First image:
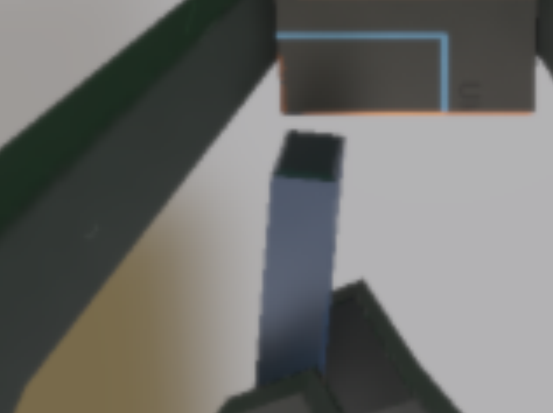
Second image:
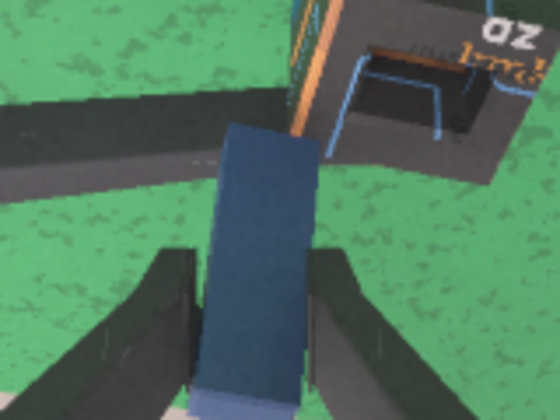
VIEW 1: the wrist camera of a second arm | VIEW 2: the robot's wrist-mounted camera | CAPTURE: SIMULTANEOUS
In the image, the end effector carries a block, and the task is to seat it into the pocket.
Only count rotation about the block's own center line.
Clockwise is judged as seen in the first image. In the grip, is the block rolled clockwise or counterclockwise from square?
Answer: Counterclockwise
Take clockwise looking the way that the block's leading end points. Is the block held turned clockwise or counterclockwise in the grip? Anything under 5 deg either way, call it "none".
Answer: Clockwise
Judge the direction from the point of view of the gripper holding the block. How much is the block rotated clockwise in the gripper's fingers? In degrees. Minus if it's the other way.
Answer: 13
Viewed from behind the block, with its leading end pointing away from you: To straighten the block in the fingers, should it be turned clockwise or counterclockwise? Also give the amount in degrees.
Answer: Counterclockwise, 13 deg
